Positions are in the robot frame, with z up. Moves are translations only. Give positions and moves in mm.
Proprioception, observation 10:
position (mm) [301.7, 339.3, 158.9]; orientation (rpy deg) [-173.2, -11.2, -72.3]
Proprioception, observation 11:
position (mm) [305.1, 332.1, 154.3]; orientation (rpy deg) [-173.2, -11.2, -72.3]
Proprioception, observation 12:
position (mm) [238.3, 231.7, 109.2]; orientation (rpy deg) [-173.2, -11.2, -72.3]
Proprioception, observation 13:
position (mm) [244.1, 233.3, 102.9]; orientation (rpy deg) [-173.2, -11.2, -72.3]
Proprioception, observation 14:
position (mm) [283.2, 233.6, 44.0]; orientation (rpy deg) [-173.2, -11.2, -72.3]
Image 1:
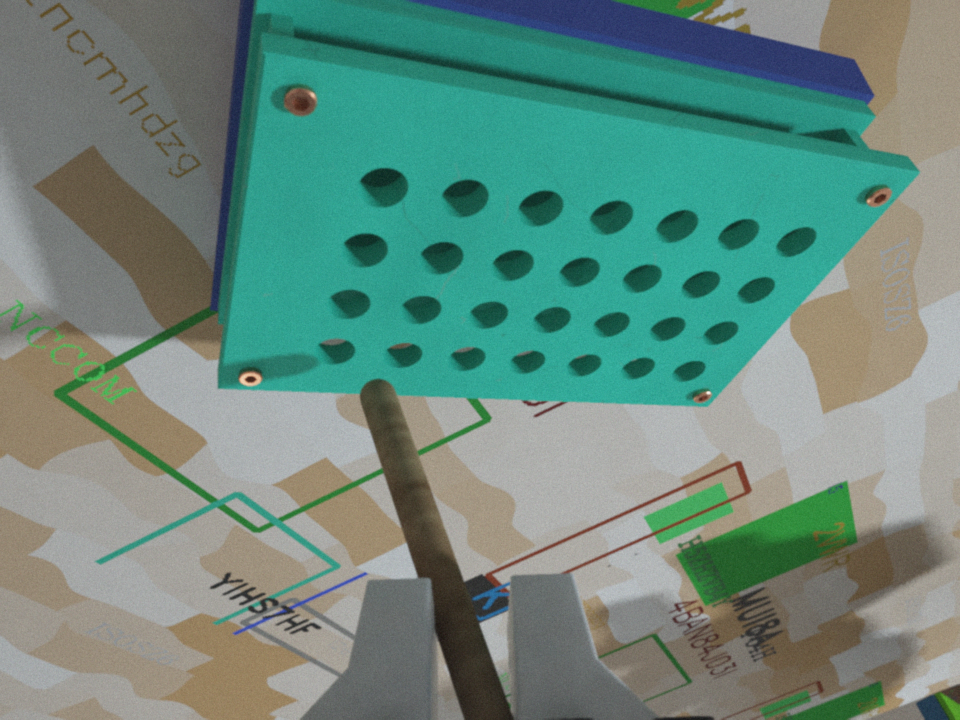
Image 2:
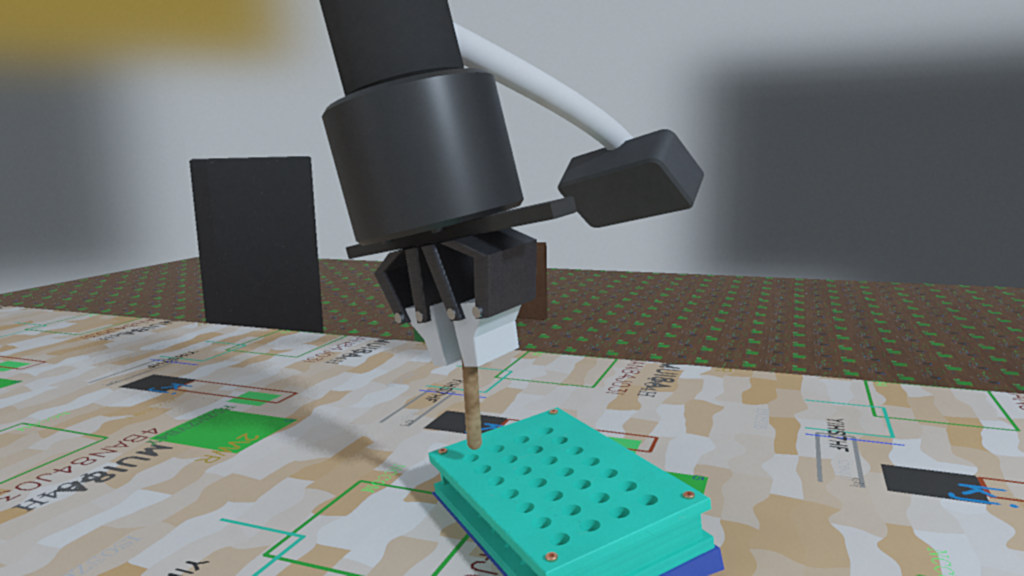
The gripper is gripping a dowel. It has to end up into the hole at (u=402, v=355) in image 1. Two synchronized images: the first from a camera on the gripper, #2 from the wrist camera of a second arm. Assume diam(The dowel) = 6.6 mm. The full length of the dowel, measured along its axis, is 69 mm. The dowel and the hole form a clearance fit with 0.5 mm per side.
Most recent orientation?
[-173.2, -11.2, -72.3]

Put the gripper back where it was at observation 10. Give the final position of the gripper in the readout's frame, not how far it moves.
[301.7, 339.3, 158.9]
